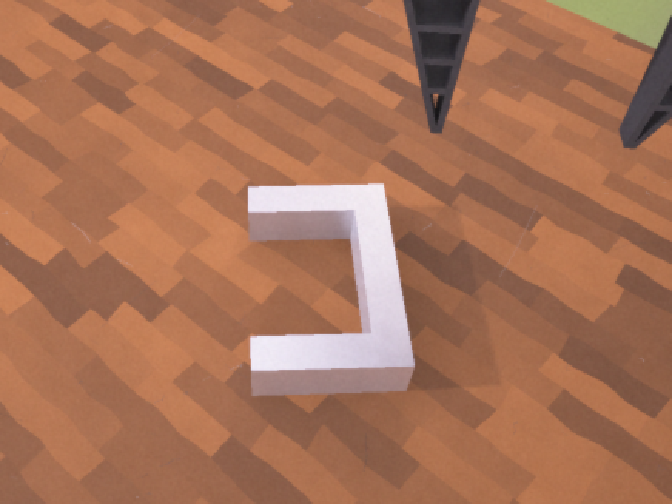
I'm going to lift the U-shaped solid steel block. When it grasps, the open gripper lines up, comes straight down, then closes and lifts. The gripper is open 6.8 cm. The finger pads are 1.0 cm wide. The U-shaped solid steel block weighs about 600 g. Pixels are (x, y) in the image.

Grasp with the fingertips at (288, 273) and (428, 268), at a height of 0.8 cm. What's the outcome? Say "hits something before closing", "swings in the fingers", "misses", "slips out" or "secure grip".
secure grip
